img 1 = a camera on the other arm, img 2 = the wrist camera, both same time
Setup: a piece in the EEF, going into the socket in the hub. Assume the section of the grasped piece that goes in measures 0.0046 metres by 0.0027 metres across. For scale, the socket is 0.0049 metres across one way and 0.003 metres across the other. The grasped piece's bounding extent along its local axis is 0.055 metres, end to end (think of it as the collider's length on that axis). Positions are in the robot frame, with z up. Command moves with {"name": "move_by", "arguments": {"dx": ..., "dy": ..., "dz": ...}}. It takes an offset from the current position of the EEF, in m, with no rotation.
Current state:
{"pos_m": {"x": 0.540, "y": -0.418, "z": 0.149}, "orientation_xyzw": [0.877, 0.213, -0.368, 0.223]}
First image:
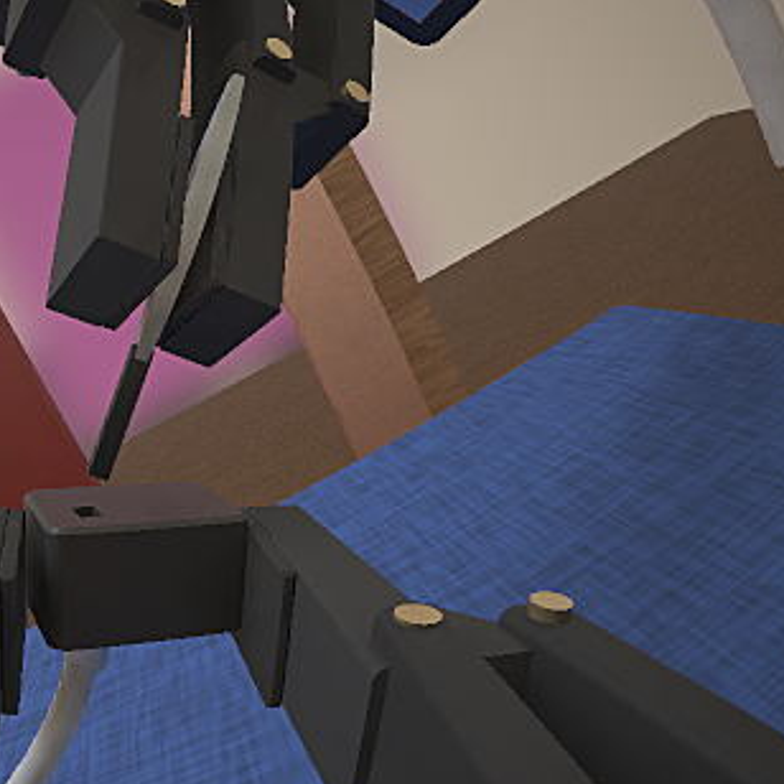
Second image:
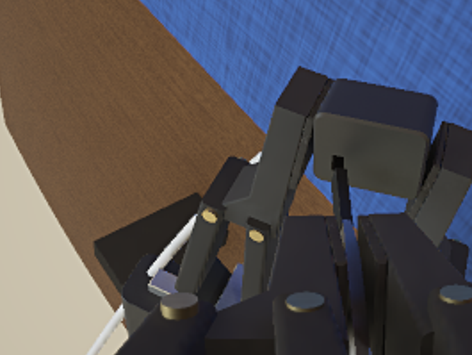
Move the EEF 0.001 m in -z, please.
{"name": "move_by", "arguments": {"dx": 0.000, "dy": 0.000, "dz": -0.001}}
